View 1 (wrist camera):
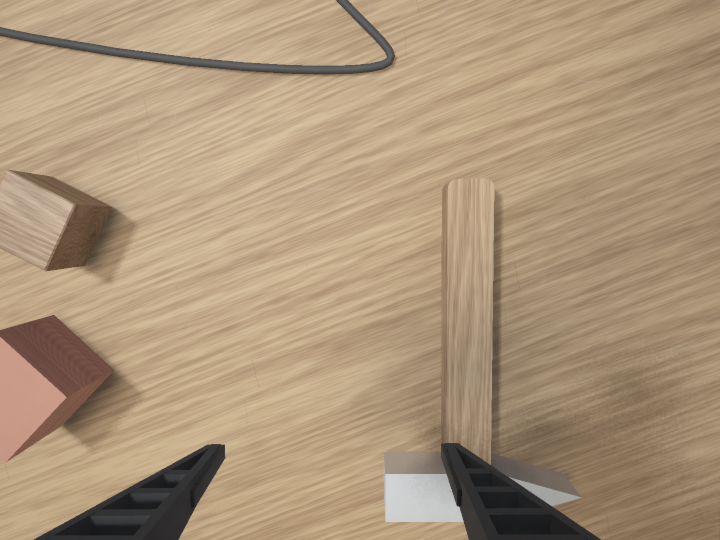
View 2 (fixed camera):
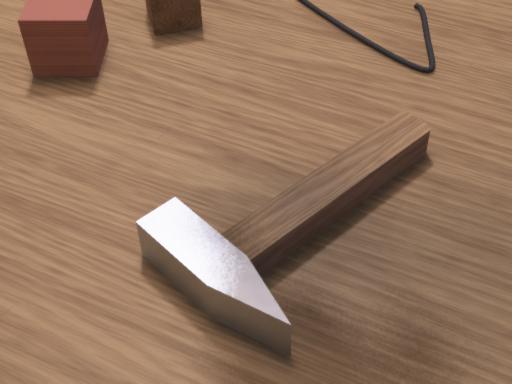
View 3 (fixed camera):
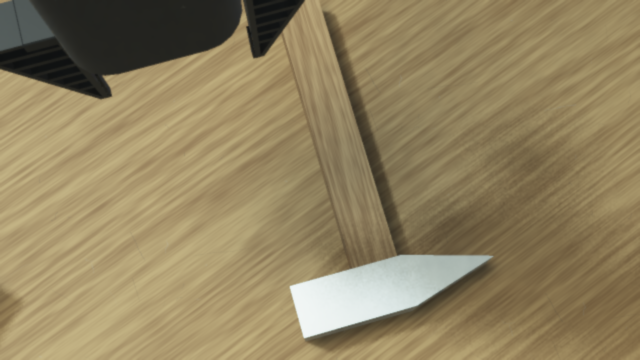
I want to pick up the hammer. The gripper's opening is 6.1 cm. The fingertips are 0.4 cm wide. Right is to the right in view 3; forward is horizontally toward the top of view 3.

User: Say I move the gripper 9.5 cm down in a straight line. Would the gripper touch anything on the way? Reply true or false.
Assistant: false
